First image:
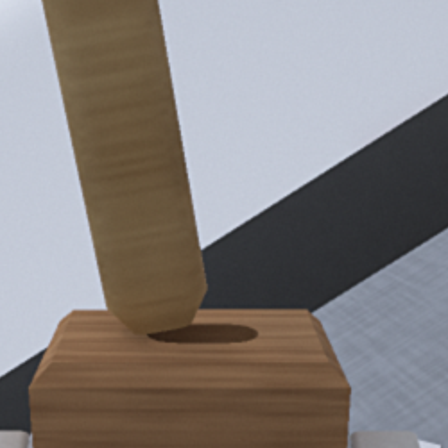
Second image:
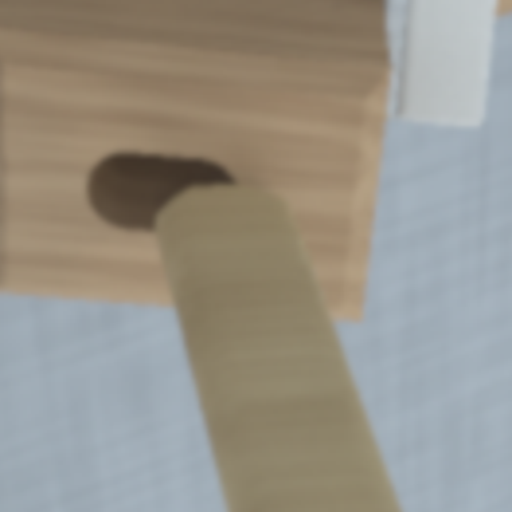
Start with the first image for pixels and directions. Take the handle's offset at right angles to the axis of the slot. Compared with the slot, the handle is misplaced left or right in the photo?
Left
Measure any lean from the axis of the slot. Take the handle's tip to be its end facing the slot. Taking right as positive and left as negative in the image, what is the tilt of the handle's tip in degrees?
9.7°
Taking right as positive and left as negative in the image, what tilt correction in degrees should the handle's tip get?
-9.7°
